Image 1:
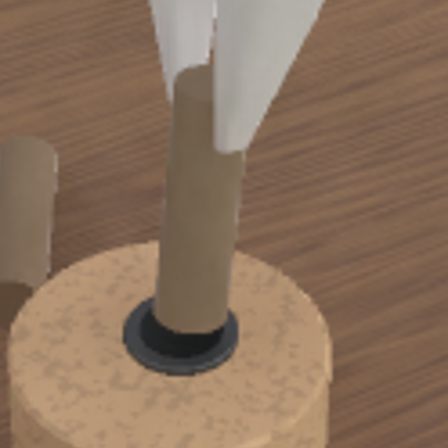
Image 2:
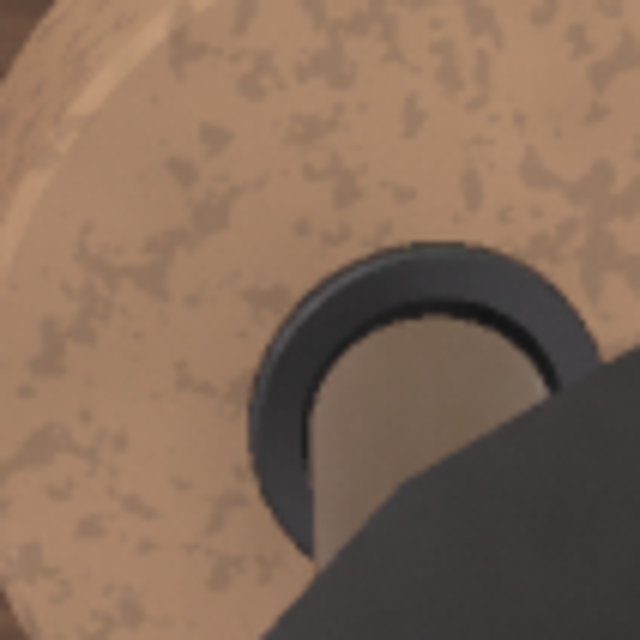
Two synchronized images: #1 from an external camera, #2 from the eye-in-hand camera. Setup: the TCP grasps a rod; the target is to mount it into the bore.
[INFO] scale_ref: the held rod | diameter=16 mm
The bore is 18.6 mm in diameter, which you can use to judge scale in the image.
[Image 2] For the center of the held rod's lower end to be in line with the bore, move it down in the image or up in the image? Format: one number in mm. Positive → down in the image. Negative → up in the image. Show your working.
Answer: Tip at (431, 432), bore at (434, 428)
Gap along the axis ≈ 5.2 mm
Pushed straight in, it lands at (415, 408)
Its miss has a component of 21.7 px up in the image
Scale that way ≈ 13.87 px/mm
Offset = 21.7 / 13.87 = 1.6 mm
=> 1.6
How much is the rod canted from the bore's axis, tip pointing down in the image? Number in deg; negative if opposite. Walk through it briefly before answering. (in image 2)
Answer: Tip at (431, 432)
10 mm back along its center line: (441, 492)
If it were straight, that would be at (465, 483)
The difference has a component of 8.1 px down in the image
At about 15.1 px/mm, that's 8.1 / 15.1 = 0.5 mm
Its tail end leans asin(0.5 / 10) = 3° that way, so its tip points up in the image
=> -3
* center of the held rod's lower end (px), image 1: (190, 312)
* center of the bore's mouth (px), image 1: (181, 328)
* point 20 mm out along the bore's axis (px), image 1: (181, 260)
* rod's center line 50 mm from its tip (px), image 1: (210, 113)
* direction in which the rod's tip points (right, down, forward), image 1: [-0.10, 0.87, 0.49]
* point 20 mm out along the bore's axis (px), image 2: (504, 533)
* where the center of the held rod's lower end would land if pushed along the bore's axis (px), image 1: (190, 329)
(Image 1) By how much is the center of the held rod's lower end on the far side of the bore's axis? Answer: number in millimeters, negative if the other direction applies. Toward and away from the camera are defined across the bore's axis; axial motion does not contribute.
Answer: -0.4
